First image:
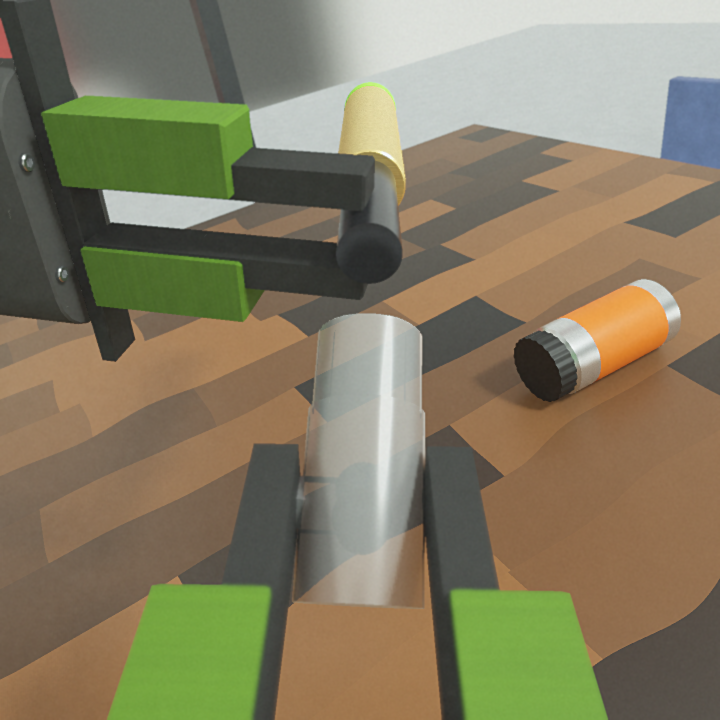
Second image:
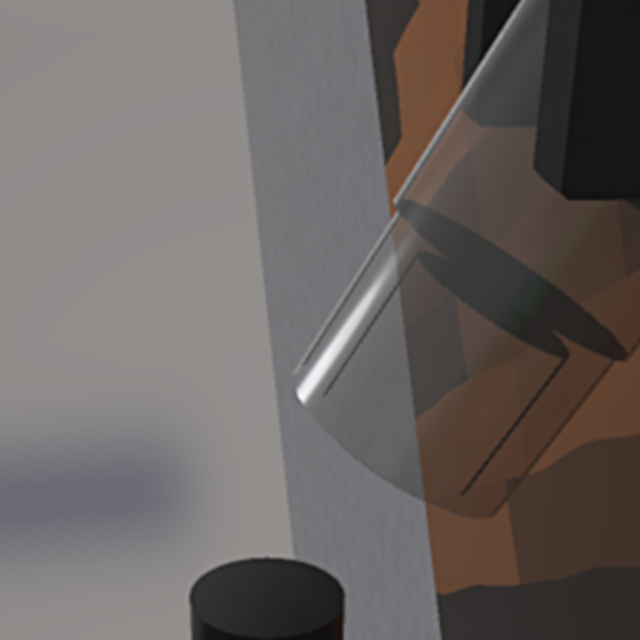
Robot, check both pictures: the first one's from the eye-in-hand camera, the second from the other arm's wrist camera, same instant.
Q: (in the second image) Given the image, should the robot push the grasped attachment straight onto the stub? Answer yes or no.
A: No. Tilt the grasped attachment's tail end 30.7 degrees to the left, pivoting on its leading end. Move the grasped attachment 14 mm to the left and 1 mm nearer to the camera. Then slide it straight on.
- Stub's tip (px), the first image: [369, 254]
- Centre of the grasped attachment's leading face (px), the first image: [370, 337]
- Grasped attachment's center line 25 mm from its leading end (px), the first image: [365, 432]
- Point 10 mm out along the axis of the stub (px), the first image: [369, 271]
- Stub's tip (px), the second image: [267, 595]
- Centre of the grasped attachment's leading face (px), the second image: [396, 439]
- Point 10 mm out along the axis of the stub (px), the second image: [267, 516]
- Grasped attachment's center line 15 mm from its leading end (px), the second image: [479, 323]
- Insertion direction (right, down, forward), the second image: [0.00, 0.90, 0.44]
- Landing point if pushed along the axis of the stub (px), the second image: [388, 592]
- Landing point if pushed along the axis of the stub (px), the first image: [370, 299]
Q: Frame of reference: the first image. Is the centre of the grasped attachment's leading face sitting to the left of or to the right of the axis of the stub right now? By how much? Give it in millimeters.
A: 0 mm
